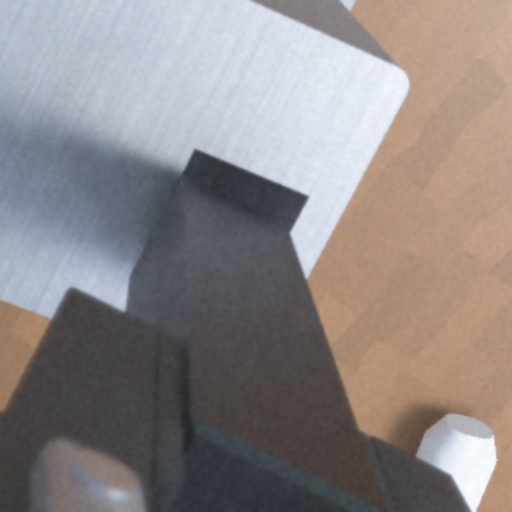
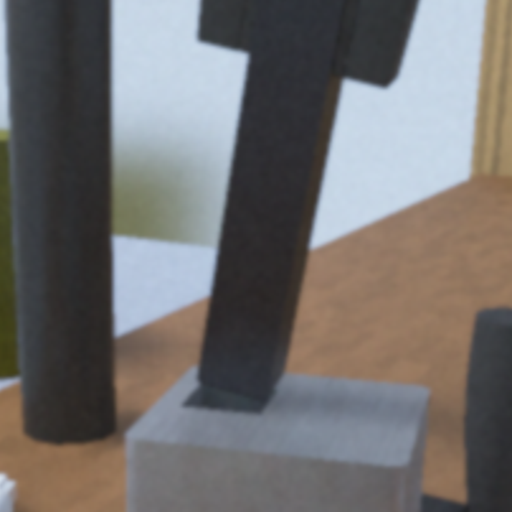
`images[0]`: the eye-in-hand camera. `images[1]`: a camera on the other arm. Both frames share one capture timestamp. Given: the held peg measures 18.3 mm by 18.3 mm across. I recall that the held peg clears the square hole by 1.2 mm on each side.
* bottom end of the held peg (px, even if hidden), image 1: (208, 249)
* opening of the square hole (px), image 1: (224, 227)
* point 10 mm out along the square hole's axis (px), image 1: (233, 254)
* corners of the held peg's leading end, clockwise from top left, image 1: (185, 179), (279, 227), (230, 318), (137, 271)
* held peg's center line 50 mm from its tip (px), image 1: (218, 354)
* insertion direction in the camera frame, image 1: [-0.13, -0.31, 0.94]
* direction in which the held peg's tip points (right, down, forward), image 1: [-0.02, -0.13, 0.99]
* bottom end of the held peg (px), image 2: (241, 379)
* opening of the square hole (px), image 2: (230, 397)
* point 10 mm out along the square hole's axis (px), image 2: (230, 359)
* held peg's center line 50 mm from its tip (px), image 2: (275, 188)
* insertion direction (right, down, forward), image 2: [-0.04, 0.92, 0.38]
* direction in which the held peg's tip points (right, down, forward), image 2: [-0.19, 0.84, 0.51]
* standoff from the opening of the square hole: 4.2 mm
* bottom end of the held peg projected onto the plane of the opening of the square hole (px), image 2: (240, 395)
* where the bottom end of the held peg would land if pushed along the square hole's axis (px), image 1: (204, 238)
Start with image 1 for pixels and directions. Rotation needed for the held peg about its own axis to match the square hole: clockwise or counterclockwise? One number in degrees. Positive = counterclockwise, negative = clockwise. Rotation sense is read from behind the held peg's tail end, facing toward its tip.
+2
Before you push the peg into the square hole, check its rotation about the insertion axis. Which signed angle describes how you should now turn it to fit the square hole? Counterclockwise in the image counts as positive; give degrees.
+2°
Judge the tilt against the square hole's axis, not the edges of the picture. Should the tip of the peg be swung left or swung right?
It should be swung left.
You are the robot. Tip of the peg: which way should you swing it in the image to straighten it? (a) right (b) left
b
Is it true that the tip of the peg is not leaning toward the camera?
Yes
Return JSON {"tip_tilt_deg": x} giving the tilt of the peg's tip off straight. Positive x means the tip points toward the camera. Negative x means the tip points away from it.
{"tip_tilt_deg": -12}
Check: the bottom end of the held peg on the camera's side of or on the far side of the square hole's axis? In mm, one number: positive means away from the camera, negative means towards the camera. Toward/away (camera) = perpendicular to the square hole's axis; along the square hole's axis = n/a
+0.6
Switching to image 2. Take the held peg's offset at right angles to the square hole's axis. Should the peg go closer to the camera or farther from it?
Closer
